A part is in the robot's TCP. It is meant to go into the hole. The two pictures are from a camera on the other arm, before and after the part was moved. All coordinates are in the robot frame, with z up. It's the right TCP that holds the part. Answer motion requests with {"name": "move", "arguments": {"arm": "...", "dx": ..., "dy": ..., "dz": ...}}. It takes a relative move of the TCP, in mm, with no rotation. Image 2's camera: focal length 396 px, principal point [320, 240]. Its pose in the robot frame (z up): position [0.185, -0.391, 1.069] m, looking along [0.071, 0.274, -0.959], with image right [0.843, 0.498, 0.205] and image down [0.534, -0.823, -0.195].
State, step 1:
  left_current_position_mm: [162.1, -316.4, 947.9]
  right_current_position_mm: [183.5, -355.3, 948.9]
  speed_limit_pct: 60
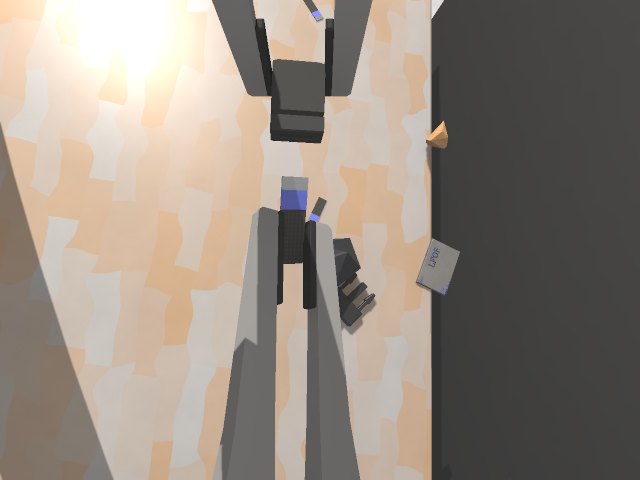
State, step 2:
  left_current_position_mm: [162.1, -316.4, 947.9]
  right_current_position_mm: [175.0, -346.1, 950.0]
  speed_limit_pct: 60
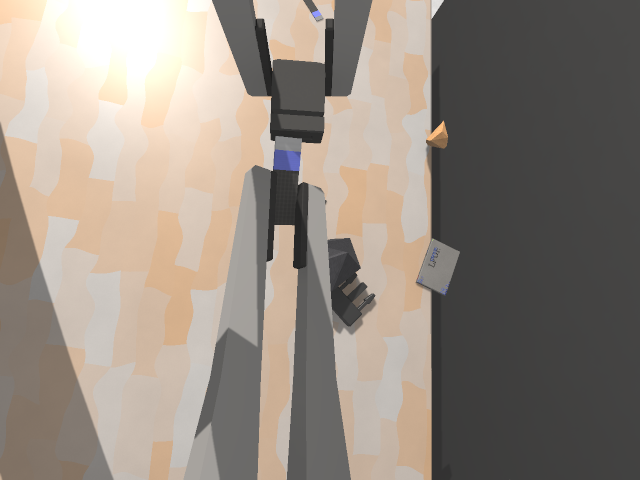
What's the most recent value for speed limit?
60%
